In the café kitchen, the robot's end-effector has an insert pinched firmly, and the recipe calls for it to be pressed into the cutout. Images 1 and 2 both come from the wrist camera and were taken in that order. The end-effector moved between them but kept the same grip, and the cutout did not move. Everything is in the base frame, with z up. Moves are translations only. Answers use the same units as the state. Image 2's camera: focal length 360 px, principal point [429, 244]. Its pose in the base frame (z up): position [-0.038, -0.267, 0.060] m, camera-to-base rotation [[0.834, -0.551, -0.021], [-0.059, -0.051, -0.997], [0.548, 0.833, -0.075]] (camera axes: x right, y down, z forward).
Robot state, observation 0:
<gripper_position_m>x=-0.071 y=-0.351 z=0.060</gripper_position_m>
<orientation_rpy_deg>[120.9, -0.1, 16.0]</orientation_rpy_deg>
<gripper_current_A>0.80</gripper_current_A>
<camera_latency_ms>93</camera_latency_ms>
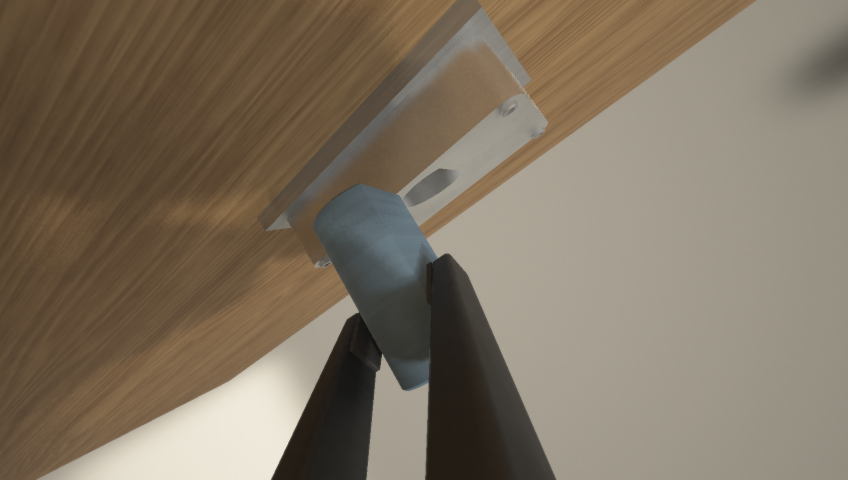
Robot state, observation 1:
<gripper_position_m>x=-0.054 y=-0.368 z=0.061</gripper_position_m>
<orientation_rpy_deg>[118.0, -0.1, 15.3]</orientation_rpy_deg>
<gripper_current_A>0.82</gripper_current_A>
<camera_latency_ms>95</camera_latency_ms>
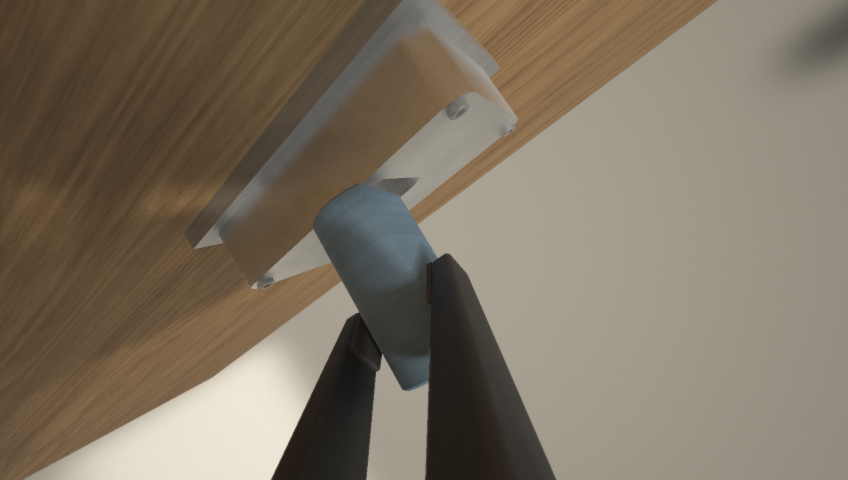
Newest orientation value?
[118.0, -0.1, 15.3]

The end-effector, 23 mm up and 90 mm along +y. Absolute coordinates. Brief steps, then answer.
Now at x=-0.054 y=-0.368 z=0.061
Move by x=0.000 y=0.090 z=0.023
x: -0.054 + 0.000 = -0.054
y: -0.368 + 0.090 = -0.278
z: 0.061 + 0.023 = 0.084
So: x=-0.054 y=-0.278 z=0.084

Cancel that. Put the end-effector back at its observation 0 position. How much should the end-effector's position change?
x=-0.017 y=0.017 z=-0.001
